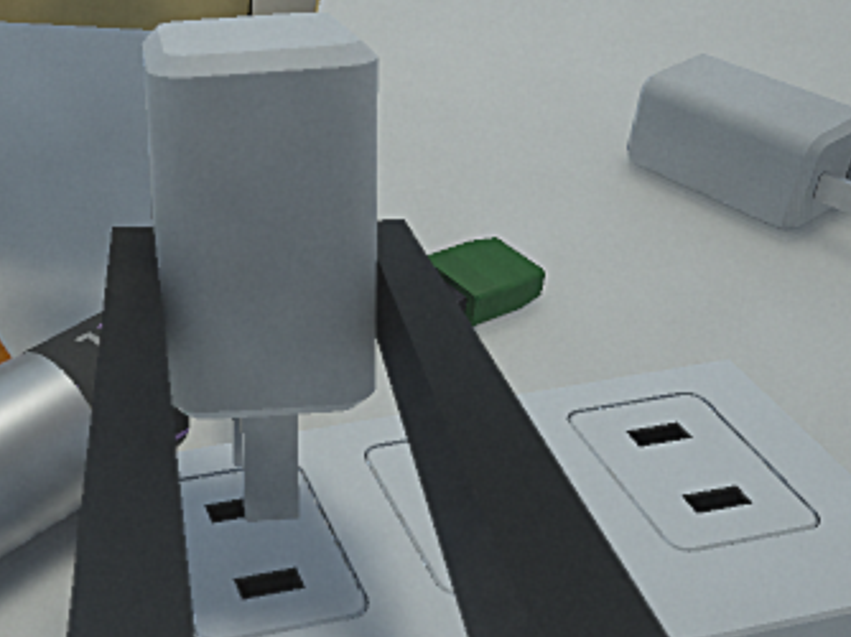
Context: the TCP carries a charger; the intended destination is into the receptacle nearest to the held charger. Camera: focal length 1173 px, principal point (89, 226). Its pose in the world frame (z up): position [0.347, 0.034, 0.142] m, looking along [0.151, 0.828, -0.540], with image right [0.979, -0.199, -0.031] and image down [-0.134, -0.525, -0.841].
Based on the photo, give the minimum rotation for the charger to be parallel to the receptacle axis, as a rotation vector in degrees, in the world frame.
[14, 0, 0]
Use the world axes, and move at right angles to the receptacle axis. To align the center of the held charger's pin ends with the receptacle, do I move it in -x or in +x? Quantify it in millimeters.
-x, 1.1 mm
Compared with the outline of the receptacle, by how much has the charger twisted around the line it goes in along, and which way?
Clockwise, 11.3°.
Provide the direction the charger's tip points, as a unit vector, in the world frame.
[-0.01, -0.24, -0.97]
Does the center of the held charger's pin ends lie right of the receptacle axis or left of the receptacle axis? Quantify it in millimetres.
right, 1.0 mm
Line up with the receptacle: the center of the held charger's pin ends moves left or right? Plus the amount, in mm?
left, 1.0 mm
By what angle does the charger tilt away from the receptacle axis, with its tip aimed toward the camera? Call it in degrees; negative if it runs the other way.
13.1
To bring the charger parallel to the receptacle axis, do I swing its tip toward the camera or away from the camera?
away
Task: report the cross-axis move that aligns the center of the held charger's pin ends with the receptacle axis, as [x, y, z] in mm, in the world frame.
[-1.1, 0.0, 0.0]
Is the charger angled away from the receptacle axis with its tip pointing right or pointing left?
right
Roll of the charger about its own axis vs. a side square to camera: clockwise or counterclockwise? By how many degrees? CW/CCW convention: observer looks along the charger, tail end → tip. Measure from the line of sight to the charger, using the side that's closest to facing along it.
counterclockwise, 6.6 degrees
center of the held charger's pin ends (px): (264, 490)
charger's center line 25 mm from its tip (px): (259, 303)
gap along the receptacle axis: 9.4 mm
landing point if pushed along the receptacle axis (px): (260, 543)
